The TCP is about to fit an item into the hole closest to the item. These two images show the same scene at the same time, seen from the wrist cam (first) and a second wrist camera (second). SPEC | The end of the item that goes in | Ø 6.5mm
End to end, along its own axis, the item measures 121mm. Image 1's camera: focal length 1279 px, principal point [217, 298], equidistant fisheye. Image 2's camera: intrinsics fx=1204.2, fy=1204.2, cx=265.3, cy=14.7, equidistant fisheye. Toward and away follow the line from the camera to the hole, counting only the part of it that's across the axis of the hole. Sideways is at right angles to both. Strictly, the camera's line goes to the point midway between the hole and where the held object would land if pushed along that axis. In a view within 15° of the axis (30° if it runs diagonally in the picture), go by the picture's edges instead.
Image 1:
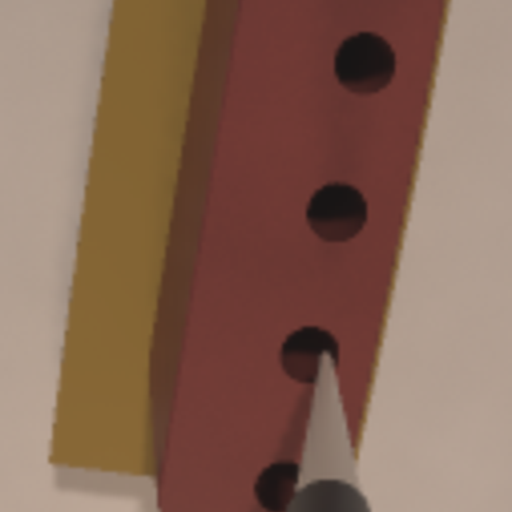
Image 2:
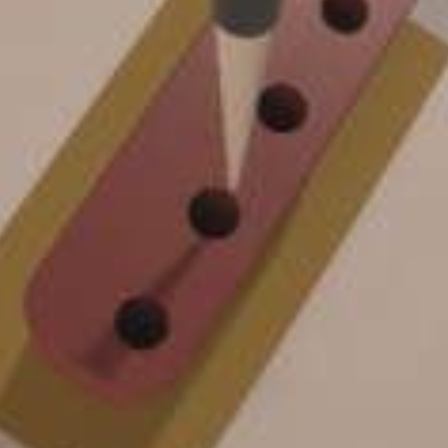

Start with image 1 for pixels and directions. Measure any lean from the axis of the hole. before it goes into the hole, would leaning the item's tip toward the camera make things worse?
no

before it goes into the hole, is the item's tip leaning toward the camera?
no

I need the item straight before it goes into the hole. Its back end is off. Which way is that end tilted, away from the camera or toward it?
Toward the camera.

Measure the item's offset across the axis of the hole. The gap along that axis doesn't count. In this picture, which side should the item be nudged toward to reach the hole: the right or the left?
It should be nudged toward the left.

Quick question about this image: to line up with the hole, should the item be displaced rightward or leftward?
It should be displaced leftward.

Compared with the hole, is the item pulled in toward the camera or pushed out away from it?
Pulled in

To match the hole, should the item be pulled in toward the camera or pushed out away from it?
Pushed out

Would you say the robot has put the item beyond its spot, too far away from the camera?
No

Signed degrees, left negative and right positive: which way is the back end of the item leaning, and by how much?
-6°

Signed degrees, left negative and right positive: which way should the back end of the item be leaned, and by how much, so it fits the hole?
+6°
